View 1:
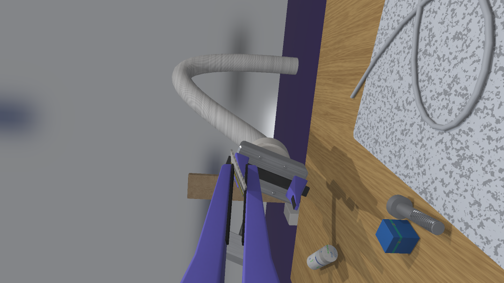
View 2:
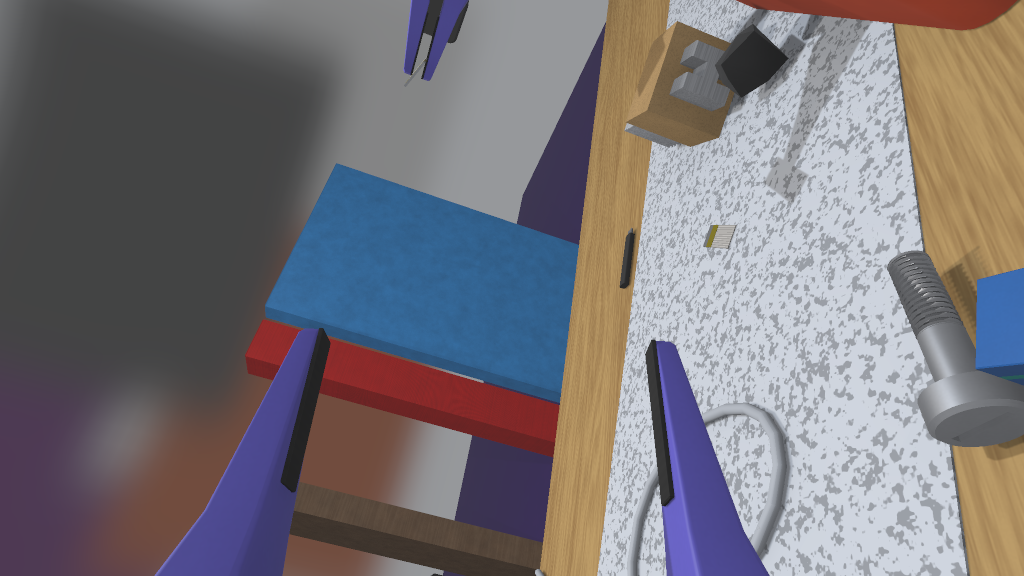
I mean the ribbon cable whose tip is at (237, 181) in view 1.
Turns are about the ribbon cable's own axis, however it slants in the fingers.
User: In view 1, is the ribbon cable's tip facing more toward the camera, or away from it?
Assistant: away
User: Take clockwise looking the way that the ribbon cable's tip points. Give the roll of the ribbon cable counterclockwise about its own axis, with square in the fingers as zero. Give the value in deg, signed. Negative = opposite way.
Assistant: +23.6
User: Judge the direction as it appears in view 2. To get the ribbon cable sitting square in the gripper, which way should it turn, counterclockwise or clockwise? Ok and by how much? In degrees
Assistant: 23.6 degrees counterclockwise
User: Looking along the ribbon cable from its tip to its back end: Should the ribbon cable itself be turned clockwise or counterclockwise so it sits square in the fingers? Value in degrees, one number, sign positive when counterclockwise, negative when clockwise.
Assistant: +23.6
